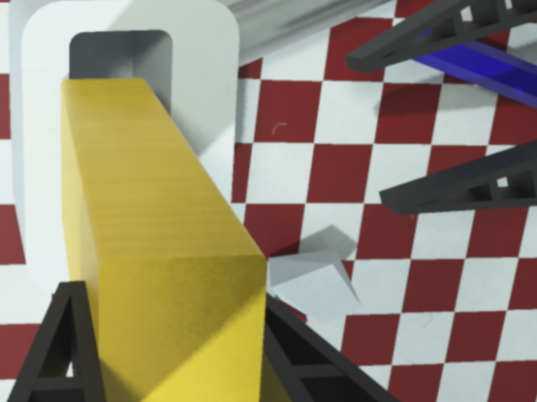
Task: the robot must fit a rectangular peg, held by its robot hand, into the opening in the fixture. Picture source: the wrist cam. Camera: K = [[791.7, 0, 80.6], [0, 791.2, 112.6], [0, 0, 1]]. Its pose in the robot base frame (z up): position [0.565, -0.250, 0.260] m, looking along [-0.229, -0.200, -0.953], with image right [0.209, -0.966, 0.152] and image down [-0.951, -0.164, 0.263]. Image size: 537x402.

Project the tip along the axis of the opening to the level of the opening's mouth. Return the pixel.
(101, 149)

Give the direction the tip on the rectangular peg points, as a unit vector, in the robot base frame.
[0.02, -0.08, -1.00]

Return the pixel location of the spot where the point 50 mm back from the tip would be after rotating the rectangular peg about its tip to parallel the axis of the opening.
(145, 225)

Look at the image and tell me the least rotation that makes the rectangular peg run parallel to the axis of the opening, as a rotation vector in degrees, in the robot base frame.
[4, 1, 0]

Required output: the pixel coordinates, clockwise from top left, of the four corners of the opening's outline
(68, 31), (173, 29), (168, 191), (69, 197)

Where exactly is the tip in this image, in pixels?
(103, 152)

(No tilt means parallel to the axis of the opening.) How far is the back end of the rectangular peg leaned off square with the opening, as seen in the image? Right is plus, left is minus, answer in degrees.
-5°

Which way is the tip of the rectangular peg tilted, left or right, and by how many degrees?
Right, 5 degrees

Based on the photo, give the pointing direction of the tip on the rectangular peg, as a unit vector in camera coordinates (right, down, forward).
[-0.07, -0.27, 0.96]

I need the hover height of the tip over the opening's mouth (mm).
2.5 mm

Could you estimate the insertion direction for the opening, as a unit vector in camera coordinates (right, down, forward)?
[-0.15, -0.26, 0.95]

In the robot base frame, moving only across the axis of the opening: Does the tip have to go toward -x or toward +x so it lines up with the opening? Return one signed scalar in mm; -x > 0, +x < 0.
-10.7

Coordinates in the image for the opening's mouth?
(120, 114)

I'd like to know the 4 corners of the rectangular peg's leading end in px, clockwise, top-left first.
(60, 79), (146, 77), (143, 221), (61, 224)

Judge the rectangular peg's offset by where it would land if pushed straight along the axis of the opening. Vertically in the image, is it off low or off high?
Low

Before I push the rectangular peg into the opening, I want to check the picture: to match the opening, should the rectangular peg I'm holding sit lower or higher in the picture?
higher
